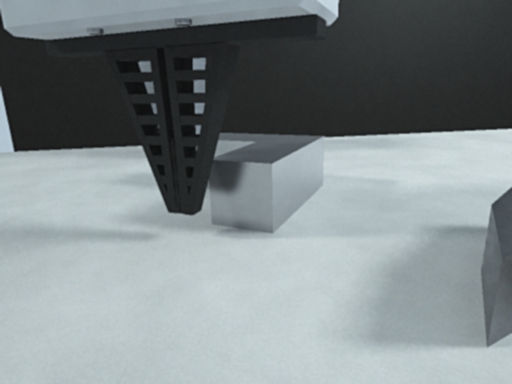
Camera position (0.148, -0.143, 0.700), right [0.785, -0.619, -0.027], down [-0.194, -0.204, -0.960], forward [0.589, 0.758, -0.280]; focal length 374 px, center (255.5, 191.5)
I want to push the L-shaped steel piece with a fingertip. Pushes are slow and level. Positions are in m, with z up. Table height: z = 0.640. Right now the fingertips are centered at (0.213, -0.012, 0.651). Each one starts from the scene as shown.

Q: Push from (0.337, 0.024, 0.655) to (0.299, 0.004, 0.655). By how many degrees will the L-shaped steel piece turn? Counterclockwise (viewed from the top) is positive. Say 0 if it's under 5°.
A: -13

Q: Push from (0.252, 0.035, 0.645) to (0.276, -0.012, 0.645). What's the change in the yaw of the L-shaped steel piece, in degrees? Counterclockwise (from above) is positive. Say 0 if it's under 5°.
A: 16

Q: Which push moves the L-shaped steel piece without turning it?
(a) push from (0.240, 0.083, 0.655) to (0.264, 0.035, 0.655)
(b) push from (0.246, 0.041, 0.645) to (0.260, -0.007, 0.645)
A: (a)
